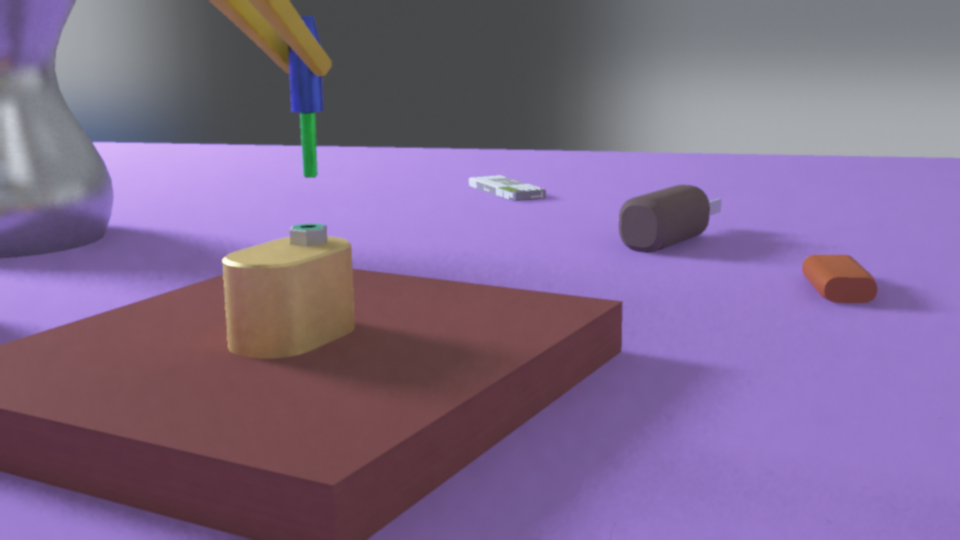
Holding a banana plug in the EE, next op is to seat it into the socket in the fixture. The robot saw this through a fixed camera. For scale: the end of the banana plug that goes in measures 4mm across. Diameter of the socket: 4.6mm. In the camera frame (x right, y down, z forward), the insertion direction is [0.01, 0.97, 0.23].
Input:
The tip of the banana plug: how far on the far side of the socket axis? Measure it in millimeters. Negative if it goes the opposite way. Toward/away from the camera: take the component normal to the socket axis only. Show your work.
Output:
Tip at [310, 177], socket at [308, 226]
Gap along the axis ≈ 13.2 mm
Pushed straight in, it lands at [312, 224]
Its miss has a component of 1.5 px away from the camera
Scale that way ≈ 0.69 px/mm
Offset = 1.5 / 0.69 = 2.2 mm
Final answer: 2.2
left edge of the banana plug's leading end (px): [305, 177]
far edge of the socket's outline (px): [308, 225]
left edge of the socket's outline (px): [299, 227]
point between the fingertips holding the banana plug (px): [310, 69]
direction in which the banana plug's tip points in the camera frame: [0.01, 0.97, 0.23]
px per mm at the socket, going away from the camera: 0.7
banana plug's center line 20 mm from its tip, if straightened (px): [307, 103]
